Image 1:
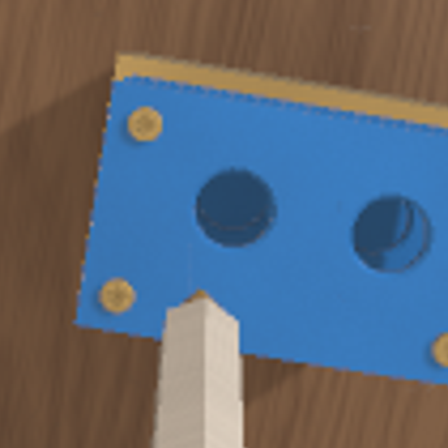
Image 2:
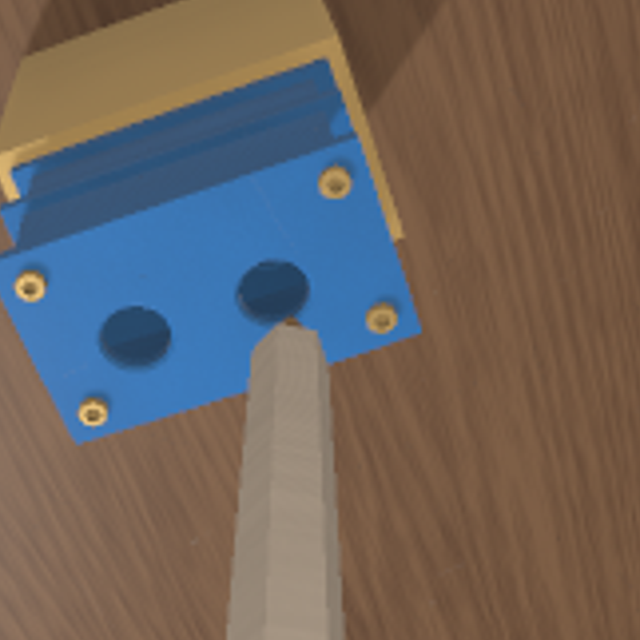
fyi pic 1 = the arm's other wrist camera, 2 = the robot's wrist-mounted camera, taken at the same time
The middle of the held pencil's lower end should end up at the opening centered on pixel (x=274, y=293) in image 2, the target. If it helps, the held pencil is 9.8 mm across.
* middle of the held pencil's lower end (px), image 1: (200,292)
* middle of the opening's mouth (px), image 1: (233,210)
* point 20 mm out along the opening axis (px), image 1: (234,229)
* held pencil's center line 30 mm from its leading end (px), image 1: (197,396)
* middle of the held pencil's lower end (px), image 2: (290,319)
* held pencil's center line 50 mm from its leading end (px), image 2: (288,498)
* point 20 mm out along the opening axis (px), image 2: (286,361)
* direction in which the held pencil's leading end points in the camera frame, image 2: [0.02, -0.26, 0.97]
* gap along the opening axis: 23 mm
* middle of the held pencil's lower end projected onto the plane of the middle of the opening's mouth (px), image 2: (276,242)
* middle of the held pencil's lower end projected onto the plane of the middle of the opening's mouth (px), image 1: (203,263)
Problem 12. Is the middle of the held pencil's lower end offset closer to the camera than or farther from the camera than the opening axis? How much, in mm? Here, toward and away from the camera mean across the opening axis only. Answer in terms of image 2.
closer, 9 mm
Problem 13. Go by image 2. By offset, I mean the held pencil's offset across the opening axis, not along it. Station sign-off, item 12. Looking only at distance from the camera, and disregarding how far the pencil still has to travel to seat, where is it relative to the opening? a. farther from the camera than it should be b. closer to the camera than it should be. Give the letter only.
b
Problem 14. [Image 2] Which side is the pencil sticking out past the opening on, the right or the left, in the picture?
right
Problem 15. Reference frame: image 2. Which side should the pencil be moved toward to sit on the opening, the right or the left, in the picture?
left
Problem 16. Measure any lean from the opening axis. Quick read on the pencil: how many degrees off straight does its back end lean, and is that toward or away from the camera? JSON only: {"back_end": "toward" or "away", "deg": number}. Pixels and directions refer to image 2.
{"back_end": "toward", "deg": 10}
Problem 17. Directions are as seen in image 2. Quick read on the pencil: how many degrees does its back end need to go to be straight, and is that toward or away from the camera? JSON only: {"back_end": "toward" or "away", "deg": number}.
{"back_end": "away", "deg": 10}
